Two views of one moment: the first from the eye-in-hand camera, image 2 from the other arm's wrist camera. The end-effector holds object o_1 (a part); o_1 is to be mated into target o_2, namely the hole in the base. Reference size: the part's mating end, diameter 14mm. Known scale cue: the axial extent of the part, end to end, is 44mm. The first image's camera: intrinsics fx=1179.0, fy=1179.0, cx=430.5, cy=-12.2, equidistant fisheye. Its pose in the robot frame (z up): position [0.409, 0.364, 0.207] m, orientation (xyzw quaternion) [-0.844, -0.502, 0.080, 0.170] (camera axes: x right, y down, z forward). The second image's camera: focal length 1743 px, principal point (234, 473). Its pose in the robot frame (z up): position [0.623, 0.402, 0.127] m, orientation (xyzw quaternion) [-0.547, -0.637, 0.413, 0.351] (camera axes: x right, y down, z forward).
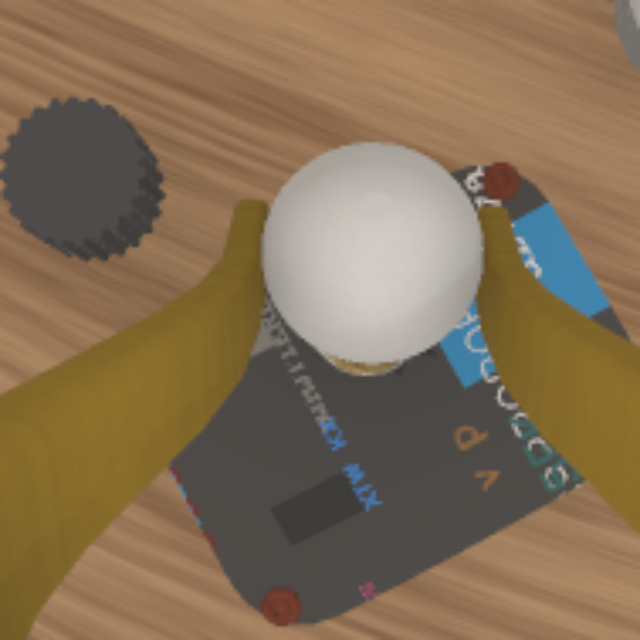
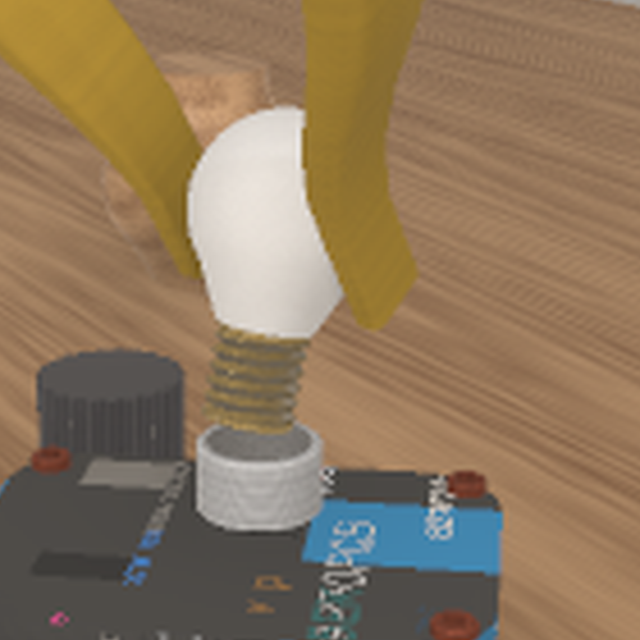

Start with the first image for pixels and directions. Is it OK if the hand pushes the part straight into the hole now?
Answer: No. Tilt the part's rear end 2° to the left and 14° toward the bottom of the picture, pivoting on its leading end. Move the part 0.34 cm toward the top of the picture. Then slide it straight in.
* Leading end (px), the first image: (366, 332)
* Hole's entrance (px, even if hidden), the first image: (365, 312)
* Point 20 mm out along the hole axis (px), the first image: (362, 298)
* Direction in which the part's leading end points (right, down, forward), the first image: [-0.07, 0.58, 0.81]
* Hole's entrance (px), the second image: (259, 440)
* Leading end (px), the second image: (246, 421)
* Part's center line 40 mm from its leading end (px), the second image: (298, 142)
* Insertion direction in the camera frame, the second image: [0.00, 0.91, 0.41]
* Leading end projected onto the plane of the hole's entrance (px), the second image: (246, 448)
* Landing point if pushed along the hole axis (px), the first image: (366, 334)
